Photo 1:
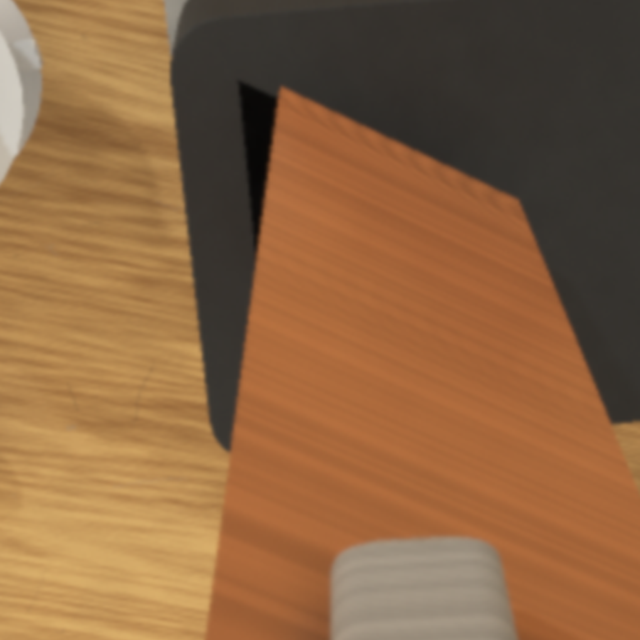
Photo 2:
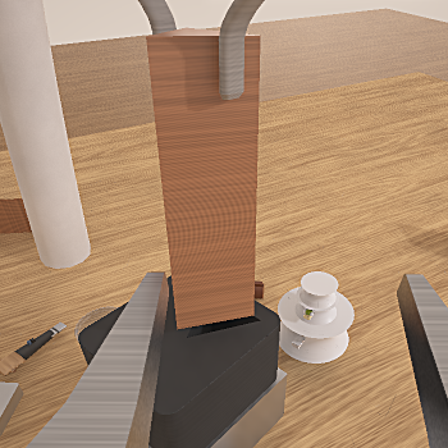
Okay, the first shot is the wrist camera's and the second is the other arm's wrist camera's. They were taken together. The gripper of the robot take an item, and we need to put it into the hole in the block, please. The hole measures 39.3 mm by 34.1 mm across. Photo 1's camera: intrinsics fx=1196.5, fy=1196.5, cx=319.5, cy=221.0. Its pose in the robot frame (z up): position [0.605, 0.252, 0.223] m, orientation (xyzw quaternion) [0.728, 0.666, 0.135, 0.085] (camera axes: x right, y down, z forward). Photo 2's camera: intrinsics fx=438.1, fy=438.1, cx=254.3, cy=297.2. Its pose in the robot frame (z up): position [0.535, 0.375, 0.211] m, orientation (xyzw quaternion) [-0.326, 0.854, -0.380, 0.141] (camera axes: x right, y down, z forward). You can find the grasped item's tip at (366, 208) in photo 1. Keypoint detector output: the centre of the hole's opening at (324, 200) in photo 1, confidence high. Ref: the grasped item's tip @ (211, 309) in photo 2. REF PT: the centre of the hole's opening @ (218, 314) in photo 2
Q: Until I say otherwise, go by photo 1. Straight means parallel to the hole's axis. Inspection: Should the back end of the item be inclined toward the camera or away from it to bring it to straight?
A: The back end should be inclined 2° toward the camera.

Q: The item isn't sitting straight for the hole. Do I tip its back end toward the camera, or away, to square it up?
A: Toward

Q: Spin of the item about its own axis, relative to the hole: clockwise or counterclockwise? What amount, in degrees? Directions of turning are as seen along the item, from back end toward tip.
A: 0 degrees

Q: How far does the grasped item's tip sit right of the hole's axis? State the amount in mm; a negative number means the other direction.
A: 5.4

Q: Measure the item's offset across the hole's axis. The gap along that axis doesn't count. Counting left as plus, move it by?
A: 5.4 mm

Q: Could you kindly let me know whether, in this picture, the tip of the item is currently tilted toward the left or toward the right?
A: The tip is tilted toward the right.

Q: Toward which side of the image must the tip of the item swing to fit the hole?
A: Left
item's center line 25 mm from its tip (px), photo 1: (372, 280)
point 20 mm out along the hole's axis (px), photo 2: (217, 285)
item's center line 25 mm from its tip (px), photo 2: (209, 266)
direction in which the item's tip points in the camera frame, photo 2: [-0.02, 0.81, 0.58]
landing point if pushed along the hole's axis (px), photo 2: (212, 320)
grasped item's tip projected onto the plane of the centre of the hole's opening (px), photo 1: (360, 193)

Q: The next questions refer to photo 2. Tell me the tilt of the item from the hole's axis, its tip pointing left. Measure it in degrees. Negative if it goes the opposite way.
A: 1

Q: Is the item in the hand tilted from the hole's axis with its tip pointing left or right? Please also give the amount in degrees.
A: 1 degree left
